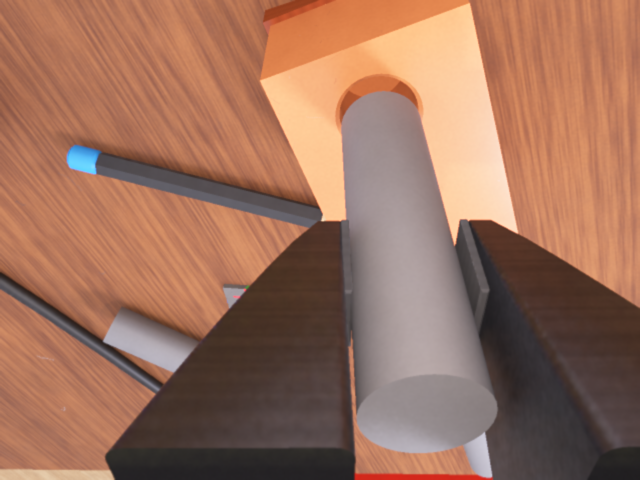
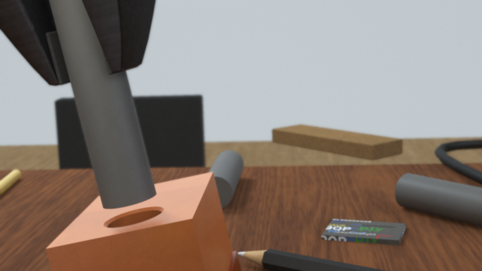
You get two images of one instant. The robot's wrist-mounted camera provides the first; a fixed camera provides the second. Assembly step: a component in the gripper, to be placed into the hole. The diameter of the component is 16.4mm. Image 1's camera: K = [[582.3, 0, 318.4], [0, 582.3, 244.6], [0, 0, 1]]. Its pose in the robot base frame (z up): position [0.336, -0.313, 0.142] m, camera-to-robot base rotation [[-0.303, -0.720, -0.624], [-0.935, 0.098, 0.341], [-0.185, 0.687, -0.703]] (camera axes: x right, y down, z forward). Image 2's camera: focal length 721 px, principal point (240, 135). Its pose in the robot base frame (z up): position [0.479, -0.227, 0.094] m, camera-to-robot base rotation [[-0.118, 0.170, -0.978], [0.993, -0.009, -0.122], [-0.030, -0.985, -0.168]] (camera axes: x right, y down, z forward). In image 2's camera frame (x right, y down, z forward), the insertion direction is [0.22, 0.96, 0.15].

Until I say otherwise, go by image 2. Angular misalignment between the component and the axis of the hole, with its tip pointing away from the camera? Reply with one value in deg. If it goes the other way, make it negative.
-1
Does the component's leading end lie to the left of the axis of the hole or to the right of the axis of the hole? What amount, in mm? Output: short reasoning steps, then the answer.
Tip at (129, 200), hole at (133, 216)
Gap along the axis ≈ 5.2 mm
Pushed straight in, it lands at (134, 216)
Its miss has a component of 0.2 px to the right
Scale that way ≈ 3.38 px/mm
Offset = 0.2 / 3.38 = 0.1 mm
Answer: 0.1 mm right
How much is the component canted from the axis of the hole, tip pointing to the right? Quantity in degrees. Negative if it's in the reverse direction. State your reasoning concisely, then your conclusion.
Tip at (129, 200)
50 mm back along its center line: (88, 35)
If it were straight, that would be at (87, 36)
The difference has a component of 0.9 px to the right
At about 3.51 px/mm, that's 0.9 / 3.51 = 0.3 mm
Its rear end leans asin(0.3 / 50) = 0° that way
Answer: 0
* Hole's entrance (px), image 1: (379, 115)
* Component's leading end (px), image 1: (381, 128)
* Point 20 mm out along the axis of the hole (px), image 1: (387, 167)
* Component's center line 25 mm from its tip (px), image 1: (392, 201)
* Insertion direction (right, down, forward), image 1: [0.00, -0.65, 0.76]
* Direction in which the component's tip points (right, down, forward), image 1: [0.00, -0.66, 0.76]
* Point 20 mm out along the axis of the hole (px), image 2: (117, 153)
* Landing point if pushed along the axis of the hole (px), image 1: (379, 116)
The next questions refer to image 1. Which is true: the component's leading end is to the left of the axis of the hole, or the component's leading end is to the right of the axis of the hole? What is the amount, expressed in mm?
0.0 mm
